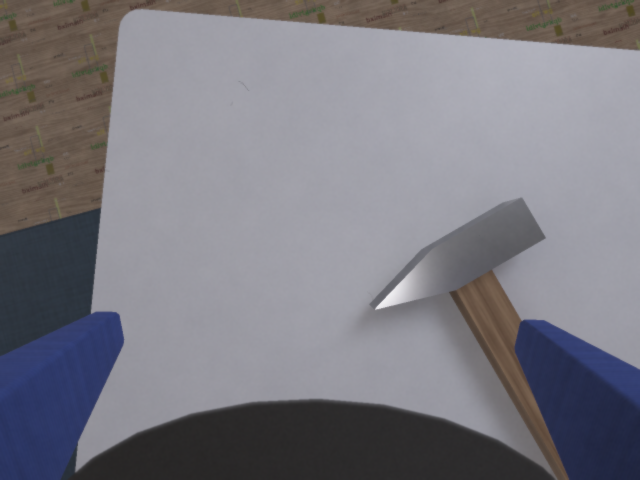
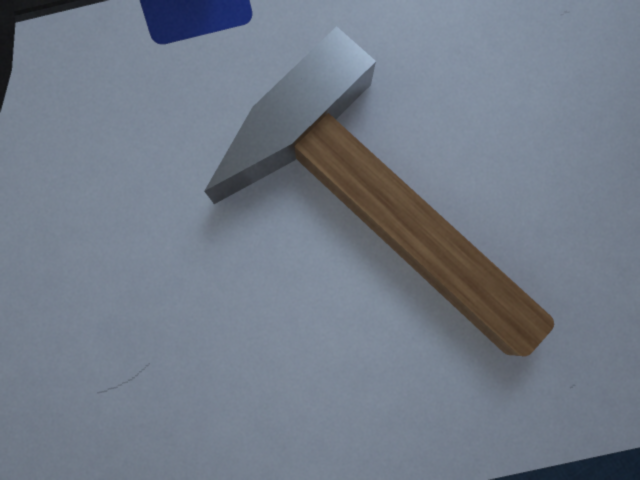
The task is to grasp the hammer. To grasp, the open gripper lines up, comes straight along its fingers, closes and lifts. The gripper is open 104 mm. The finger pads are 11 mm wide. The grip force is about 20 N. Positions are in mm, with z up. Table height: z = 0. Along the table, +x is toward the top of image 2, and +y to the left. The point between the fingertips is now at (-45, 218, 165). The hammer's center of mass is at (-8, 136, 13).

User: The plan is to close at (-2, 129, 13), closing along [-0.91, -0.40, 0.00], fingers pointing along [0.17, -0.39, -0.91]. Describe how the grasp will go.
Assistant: A finger hits the hammer on the way in.
